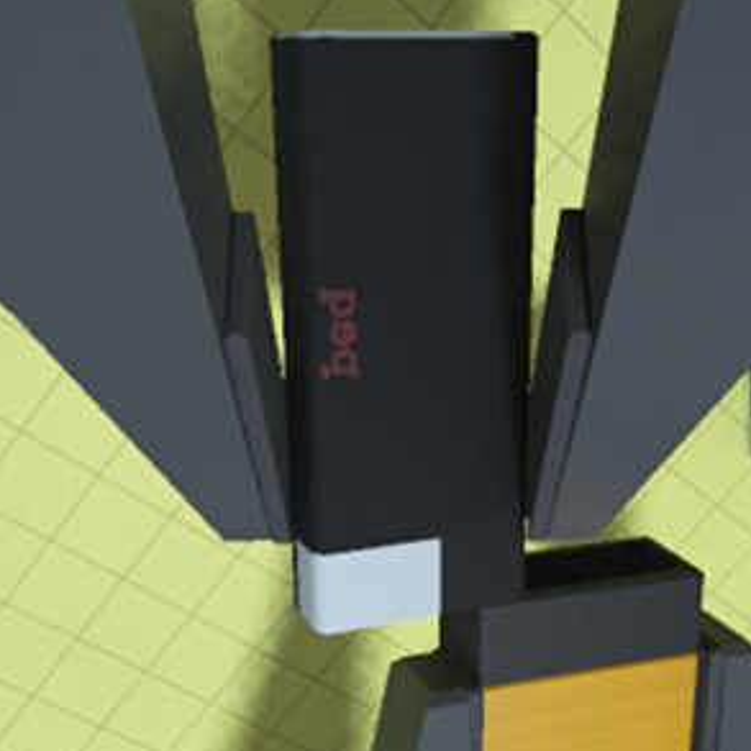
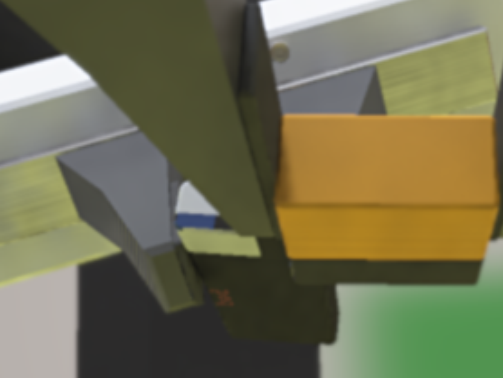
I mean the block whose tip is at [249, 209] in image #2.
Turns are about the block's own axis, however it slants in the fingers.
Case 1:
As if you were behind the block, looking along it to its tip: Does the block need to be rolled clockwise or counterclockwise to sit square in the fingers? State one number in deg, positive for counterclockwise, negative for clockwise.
-23
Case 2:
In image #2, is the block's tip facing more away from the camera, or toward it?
Toward
